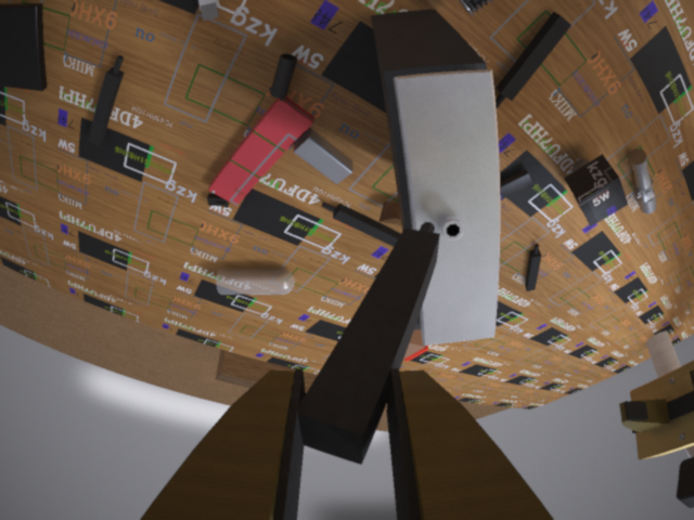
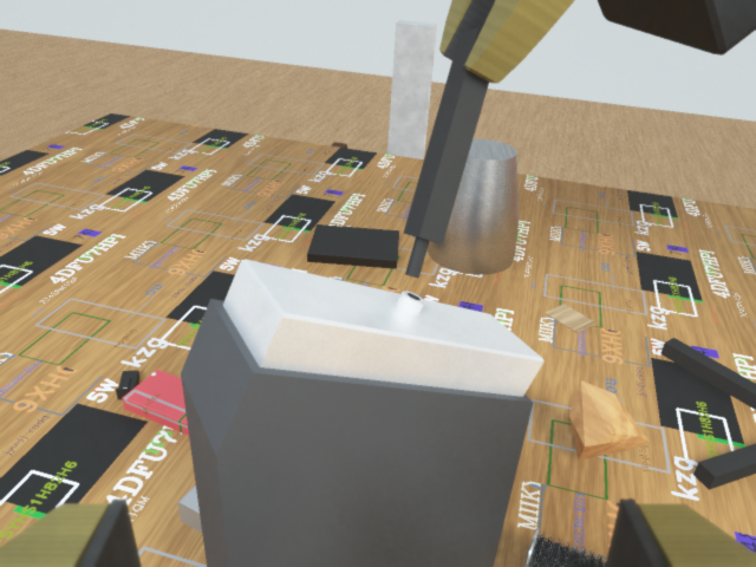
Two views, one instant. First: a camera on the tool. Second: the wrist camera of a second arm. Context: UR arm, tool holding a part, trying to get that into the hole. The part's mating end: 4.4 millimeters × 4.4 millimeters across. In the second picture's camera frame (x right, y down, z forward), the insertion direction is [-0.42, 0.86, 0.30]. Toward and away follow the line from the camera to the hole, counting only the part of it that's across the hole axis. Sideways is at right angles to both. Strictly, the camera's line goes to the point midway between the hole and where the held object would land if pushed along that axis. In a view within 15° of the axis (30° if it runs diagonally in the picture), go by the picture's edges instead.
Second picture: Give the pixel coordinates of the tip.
(411, 276)

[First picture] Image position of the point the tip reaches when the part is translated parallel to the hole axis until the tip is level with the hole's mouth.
(426, 224)

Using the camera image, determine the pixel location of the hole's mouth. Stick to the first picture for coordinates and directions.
(453, 230)

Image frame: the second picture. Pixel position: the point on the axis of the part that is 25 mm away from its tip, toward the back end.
(432, 202)

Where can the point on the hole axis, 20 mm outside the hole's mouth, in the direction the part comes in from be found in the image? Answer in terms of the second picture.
(442, 241)

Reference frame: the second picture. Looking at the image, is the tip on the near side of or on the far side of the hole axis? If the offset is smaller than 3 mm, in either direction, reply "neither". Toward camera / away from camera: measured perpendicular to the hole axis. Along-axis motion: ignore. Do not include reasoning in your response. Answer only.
Far side

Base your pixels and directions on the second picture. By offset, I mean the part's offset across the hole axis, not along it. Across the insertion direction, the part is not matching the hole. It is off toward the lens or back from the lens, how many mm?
Back from the lens, 9 mm.

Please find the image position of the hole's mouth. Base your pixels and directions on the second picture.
(413, 296)

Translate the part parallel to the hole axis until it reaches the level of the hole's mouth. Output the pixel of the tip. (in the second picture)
(407, 285)

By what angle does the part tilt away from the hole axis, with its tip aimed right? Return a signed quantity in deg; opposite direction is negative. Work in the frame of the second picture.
11

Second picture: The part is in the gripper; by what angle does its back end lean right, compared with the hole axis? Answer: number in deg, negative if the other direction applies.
-11

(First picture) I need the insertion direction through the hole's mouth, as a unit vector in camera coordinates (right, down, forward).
[0.08, -0.46, 0.89]

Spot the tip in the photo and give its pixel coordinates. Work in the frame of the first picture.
(428, 228)

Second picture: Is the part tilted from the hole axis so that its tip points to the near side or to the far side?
Near side

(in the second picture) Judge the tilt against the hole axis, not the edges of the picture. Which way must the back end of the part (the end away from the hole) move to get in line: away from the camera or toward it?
Toward it

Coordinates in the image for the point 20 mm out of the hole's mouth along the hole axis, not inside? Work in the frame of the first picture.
(465, 257)

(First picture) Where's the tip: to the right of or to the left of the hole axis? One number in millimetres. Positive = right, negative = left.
-7

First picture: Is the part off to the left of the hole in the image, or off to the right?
It's off to the left.

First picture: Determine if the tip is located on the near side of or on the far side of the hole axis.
Near side

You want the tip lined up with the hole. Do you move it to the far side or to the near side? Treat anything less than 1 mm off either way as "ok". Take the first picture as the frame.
Far side
